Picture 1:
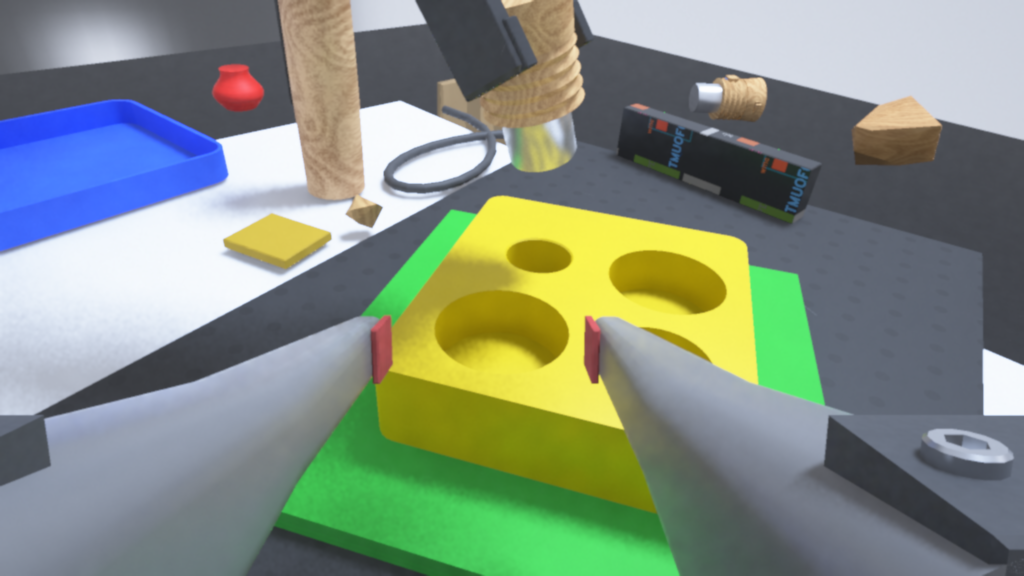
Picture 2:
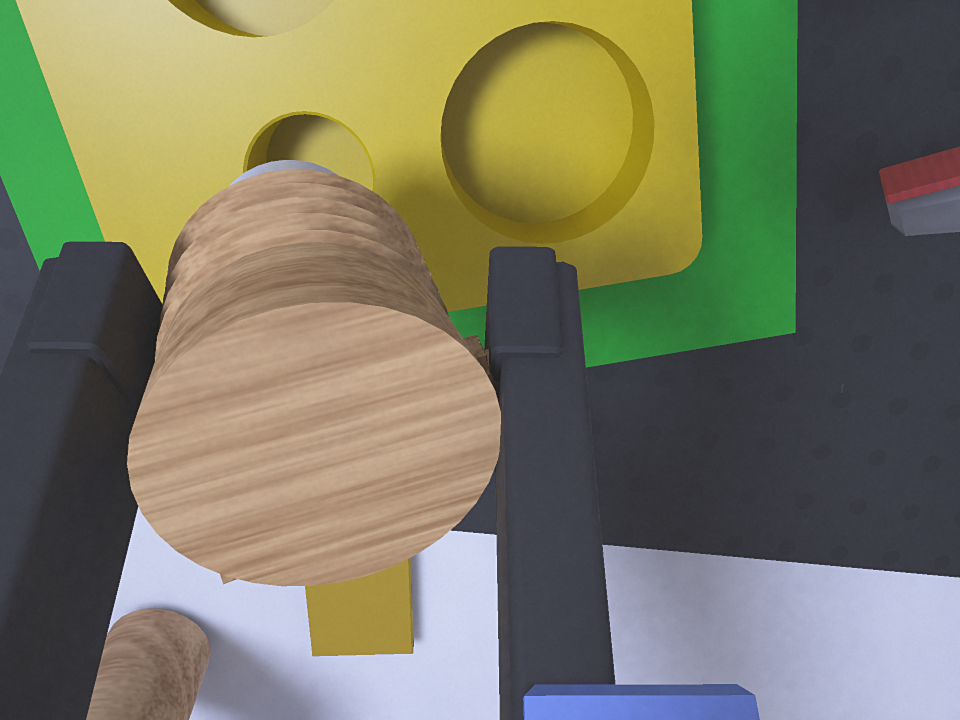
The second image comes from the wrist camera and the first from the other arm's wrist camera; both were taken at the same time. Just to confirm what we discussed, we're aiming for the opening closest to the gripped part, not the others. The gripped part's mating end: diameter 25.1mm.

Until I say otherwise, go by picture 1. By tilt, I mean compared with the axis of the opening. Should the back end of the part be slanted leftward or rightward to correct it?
It should be slanted rightward.
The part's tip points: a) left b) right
b
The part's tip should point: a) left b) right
a
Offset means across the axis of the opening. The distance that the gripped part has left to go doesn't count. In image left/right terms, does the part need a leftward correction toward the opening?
No
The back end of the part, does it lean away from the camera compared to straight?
No
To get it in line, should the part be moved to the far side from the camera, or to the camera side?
To the far side from the camera, 4.1 mm.
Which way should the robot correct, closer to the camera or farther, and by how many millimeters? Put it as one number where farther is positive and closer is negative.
+4.1 mm
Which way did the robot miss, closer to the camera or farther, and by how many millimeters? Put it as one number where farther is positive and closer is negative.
-4.1 mm
